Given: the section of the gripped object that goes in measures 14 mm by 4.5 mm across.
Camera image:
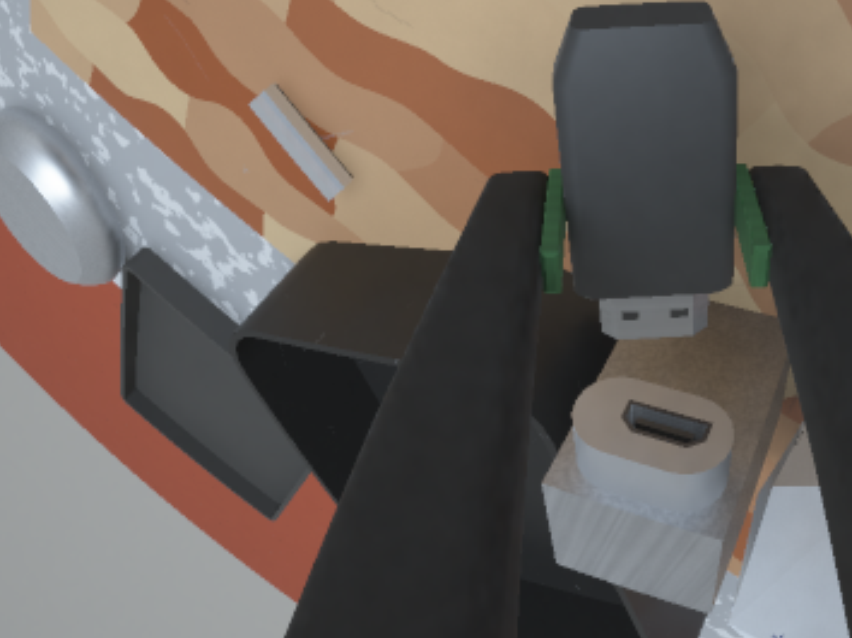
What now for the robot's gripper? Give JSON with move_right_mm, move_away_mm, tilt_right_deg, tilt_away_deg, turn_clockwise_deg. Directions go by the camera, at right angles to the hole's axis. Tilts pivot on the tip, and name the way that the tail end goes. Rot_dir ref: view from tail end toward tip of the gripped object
{"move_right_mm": 1.8, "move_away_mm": 15.5, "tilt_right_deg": 2, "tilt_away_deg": -6, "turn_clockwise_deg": 23}

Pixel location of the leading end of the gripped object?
[654, 327]

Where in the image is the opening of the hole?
[664, 425]

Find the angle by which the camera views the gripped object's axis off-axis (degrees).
48

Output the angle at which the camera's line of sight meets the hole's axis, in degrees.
36

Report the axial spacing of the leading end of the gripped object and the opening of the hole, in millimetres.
43.2

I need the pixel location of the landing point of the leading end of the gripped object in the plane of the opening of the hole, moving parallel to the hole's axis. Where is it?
[652, 497]

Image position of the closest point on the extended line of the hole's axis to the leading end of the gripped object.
[669, 249]
